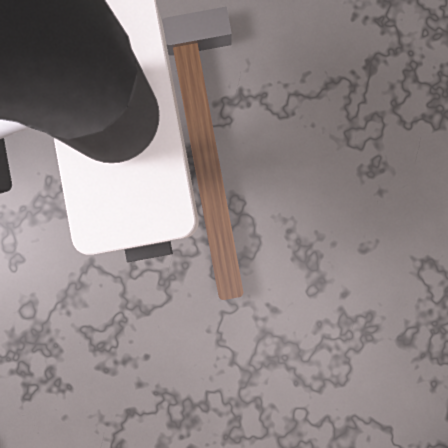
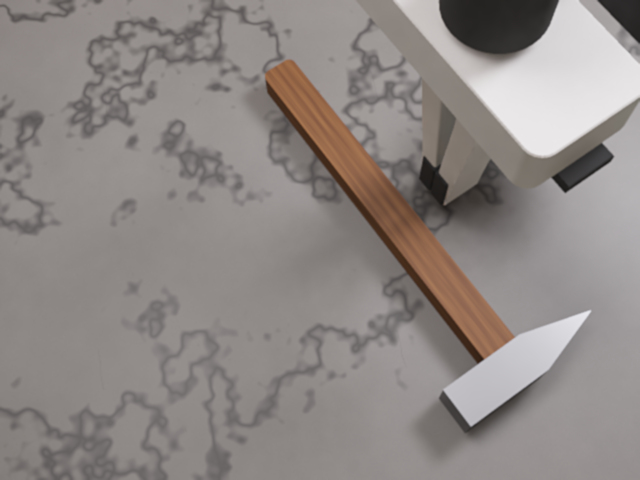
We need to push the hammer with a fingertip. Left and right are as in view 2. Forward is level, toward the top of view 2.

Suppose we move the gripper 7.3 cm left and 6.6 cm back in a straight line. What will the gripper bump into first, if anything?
The hammer
